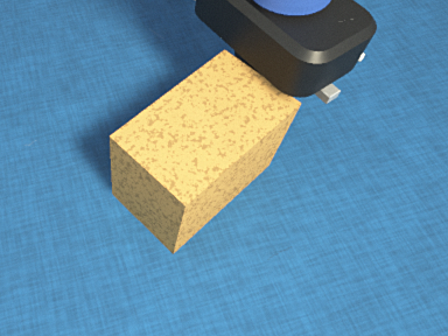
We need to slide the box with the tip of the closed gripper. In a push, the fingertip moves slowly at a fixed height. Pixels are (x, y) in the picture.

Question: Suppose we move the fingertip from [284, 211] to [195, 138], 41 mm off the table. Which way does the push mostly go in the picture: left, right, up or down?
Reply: left

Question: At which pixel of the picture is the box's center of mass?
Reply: [198, 152]

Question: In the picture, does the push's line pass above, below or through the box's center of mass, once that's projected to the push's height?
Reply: Through it

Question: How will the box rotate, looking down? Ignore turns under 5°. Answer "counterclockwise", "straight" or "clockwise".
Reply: straight
